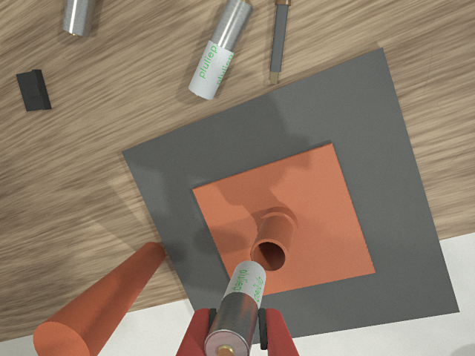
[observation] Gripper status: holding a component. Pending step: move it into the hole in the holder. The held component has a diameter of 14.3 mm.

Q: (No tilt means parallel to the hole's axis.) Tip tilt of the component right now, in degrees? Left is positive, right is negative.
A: +2°

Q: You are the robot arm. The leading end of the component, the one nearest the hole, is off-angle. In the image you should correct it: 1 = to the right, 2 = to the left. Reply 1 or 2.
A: 1

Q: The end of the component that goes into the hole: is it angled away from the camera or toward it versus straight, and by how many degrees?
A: Away from the camera, 6°

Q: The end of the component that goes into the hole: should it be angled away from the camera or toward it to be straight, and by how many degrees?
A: Toward the camera, 6°

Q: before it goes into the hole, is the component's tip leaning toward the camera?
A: no

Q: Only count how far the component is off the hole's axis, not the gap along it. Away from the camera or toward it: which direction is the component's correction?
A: Toward the camera.

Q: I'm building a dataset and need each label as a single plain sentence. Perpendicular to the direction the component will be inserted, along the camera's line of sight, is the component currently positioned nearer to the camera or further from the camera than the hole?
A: It is positioned further from the camera.

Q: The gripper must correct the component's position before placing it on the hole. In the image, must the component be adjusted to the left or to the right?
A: To the right
